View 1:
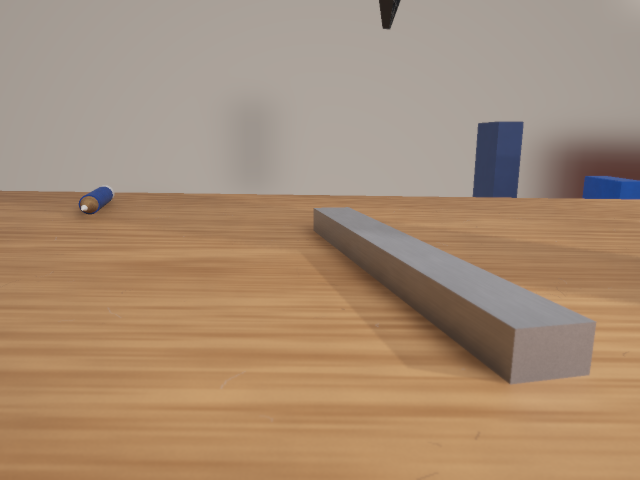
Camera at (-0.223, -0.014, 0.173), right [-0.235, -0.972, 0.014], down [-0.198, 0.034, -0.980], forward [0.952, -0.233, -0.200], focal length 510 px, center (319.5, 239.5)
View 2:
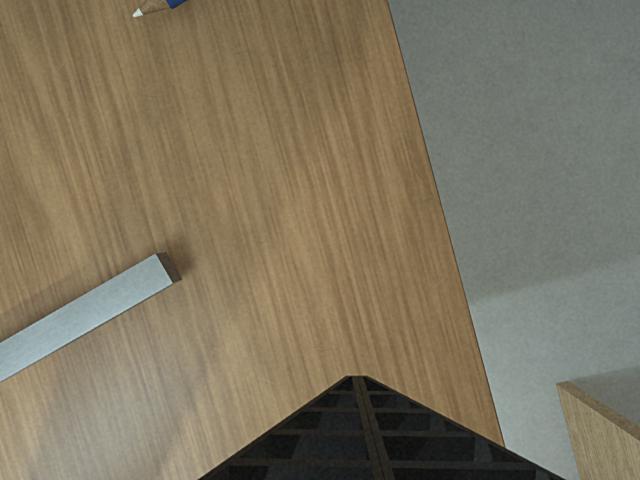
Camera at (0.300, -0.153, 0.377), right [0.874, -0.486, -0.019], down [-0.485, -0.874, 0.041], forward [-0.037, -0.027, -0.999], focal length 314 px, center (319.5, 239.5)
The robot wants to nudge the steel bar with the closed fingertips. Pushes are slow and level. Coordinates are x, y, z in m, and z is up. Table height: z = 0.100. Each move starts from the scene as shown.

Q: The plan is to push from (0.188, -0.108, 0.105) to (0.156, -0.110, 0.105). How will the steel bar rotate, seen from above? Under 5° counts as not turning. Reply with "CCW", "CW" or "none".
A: none

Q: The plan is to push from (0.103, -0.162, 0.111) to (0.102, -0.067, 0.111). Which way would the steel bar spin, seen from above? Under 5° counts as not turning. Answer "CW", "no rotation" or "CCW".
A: CCW

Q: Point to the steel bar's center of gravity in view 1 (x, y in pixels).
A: (393, 256)

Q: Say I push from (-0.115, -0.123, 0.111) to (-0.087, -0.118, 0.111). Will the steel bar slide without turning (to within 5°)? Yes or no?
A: Yes
